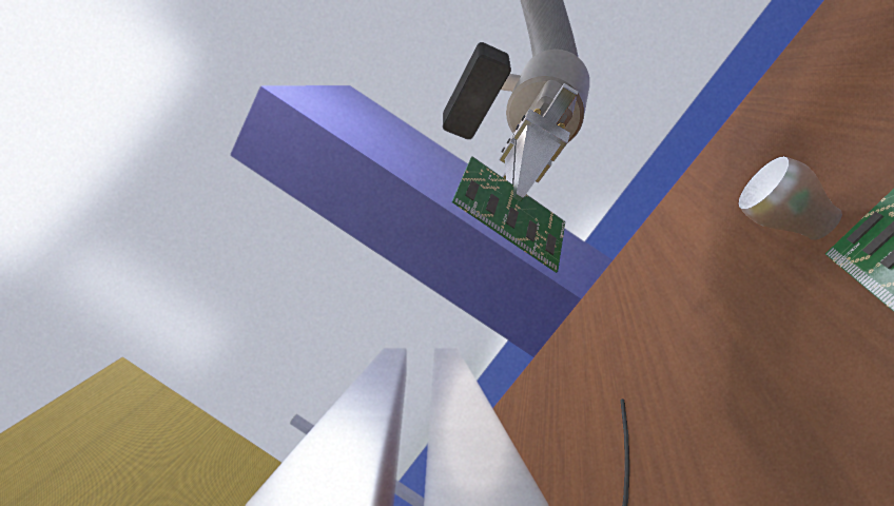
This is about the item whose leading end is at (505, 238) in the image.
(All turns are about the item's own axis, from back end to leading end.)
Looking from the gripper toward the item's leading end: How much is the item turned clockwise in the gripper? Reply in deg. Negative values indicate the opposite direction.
-7
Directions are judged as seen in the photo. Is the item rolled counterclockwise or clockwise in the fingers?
Clockwise
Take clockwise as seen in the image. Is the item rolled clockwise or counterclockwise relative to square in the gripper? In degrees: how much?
7 deg clockwise
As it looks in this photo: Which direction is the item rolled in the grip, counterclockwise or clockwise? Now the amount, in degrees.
7 deg clockwise
